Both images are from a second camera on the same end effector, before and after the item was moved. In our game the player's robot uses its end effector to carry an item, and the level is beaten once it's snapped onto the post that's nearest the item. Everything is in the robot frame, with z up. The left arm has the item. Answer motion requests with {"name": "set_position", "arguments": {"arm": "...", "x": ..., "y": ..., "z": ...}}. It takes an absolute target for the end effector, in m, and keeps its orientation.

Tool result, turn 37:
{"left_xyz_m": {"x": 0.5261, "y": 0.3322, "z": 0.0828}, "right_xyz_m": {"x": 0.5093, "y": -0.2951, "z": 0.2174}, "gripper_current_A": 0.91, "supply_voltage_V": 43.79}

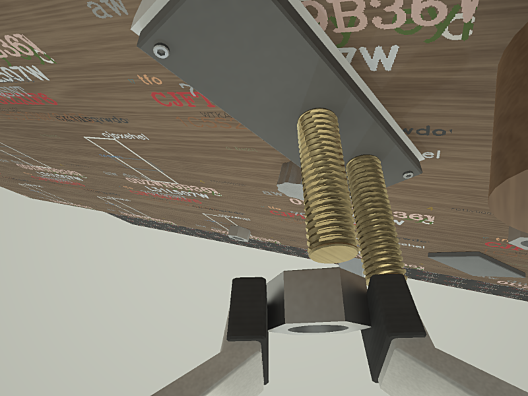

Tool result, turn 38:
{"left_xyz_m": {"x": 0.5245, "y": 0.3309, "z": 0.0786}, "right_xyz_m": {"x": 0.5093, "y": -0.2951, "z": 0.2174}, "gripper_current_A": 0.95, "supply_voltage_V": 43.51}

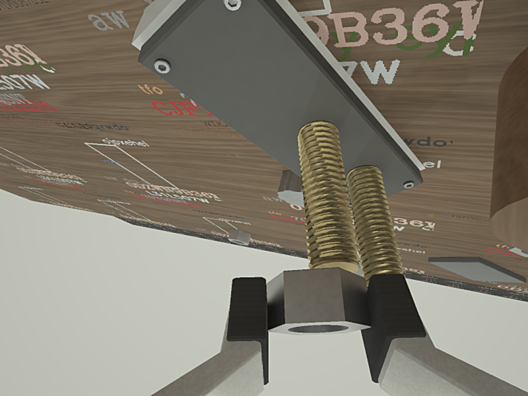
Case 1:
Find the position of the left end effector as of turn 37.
{"x": 0.5261, "y": 0.3322, "z": 0.0828}
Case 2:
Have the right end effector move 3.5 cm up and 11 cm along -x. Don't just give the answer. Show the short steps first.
Now at {"x": 0.5093, "y": -0.2951, "z": 0.2174}
Move by {"x": -0.1100, "y": 0.0000, "z": 0.0350}
x: 0.5093 - 0.1100 = 0.3993
y: -0.2951 + 0.0000 = -0.2951
z: 0.2174 + 0.0350 = 0.2524
So: {"name": "set_position", "arguments": {"arm": "right", "x": 0.3993, "y": -0.2951, "z": 0.2524}}
